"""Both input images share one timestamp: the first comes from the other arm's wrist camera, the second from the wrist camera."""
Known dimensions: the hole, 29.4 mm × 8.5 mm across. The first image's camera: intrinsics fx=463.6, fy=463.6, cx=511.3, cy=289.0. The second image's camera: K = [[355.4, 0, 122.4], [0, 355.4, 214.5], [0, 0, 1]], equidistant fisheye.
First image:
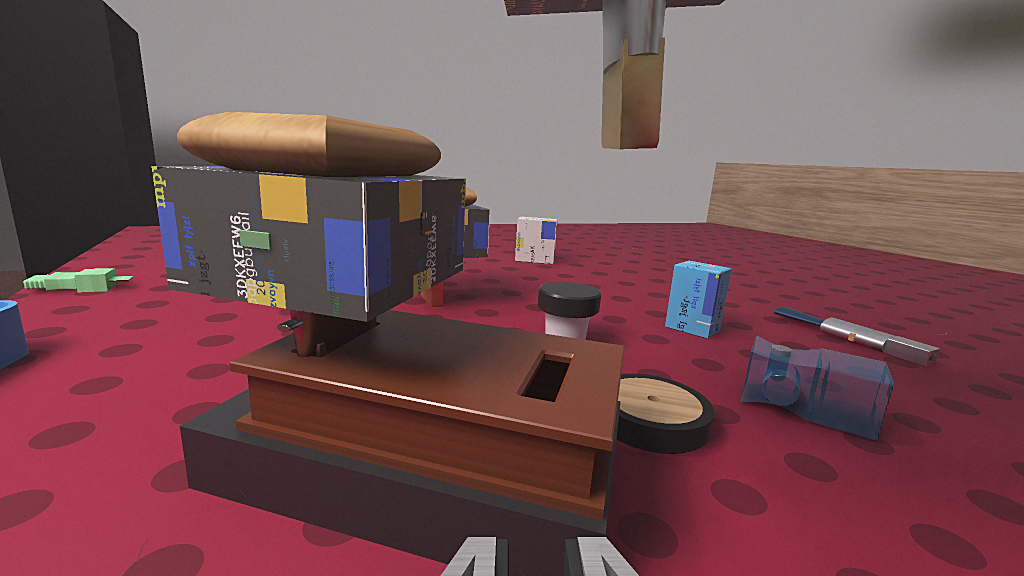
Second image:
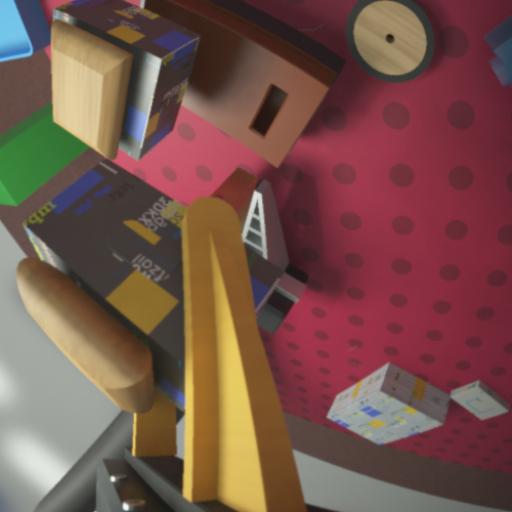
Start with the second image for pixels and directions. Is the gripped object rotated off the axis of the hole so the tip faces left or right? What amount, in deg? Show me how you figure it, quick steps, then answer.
Tip at (242, 199)
50 mm back along its center line: (151, 297)
If it were straight, that would be at (163, 303)
The difference has a component of 12.3 px left
At about 3.37 px/mm, that's 12.3 / 3.37 = 3.6 mm
Its tail end leans asin(3.6 / 50) = 4° that way, so its tip points right
Final answer: 4 degrees right
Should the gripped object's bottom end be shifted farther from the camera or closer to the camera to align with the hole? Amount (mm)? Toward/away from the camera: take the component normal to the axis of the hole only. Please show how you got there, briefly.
The second image: tip at (242, 199), hole at (267, 112)
The first image: tip at (626, 148), hole at (549, 372)
Let g be the gap along the axis, d the offset away from the second image's camera, and s the offset to the right in the second image
s ≈ 13.1 mm
In the second image it looks 29.8 mm out along the axis: 0.56 g + 0.83 d - 0.05 s = 29.8
In the first image it looks 53.8 mm out along the axis: 0.91 g - 0.41 d - 0.1 s = 53.8
Solving: g = 59.1 mm, d = -3.2 mm
Final answer: 3.2 mm farther
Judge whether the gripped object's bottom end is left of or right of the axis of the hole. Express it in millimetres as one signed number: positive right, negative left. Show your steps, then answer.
Tip at (242, 199), hole at (267, 112)
Gap along the axis ≈ 59.4 mm
Pushed straight in, it lands at (292, 124)
Its miss has a component of 27.3 px right
Scale that way ≈ 2.09 px/mm
Offset = 27.3 / 2.09 = 13.1 mm
Final answer: 13.1
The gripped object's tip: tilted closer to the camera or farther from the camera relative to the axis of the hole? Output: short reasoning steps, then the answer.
Tip at (242, 199)
50 mm back along its center line: (151, 297)
If it were straight, that would be at (163, 303)
The difference has a component of 4.2 px farther from the camera
At about 1.25 px/mm, that's 4.2 / 1.25 = 3.4 mm
Its tail end leans asin(3.4 / 50) = 4° that way, so its tip points closer to the camera
Final answer: closer
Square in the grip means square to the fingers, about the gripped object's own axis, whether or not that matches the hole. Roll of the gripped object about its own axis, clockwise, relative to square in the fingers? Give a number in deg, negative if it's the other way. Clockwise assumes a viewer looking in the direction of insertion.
-13
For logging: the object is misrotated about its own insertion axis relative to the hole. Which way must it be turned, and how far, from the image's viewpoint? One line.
clockwise 13 degrees
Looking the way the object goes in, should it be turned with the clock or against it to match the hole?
With it
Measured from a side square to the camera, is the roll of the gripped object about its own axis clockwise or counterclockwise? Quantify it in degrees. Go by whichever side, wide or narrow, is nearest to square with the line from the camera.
18 degrees counterclockwise
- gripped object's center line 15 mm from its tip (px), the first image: (629, 78)
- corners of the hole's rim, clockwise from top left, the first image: (544, 350), (572, 355), (554, 400), (520, 393)
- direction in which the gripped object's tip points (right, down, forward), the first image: [0.03, 0.95, 0.30]
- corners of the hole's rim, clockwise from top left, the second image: (272, 84), (287, 94), (263, 137), (249, 128)
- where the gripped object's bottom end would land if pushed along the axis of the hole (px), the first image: (599, 377)
